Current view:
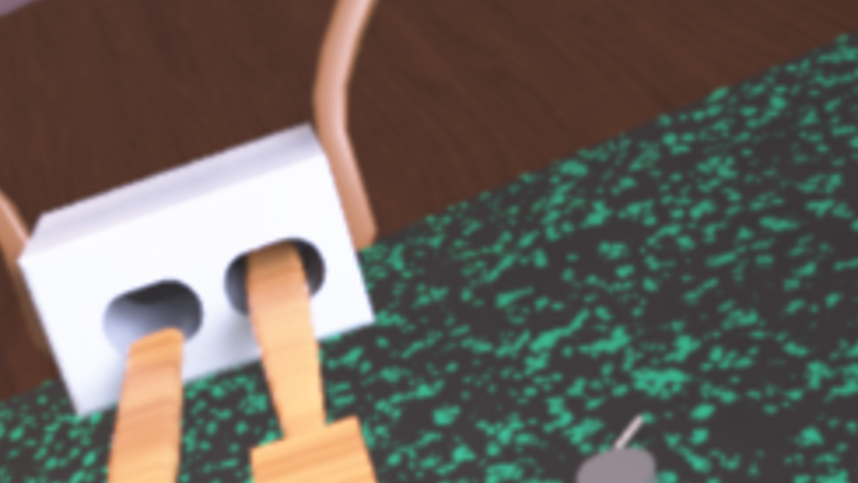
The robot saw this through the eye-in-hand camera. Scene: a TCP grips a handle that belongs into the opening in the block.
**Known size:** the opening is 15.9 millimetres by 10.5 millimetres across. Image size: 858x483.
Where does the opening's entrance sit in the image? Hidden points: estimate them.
(152, 318)

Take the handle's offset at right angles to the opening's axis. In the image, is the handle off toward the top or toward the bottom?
Bottom

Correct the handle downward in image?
No

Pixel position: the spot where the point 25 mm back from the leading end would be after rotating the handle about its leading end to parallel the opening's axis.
(152, 385)

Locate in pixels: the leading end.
(157, 339)

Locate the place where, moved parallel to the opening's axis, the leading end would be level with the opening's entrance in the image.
(157, 337)
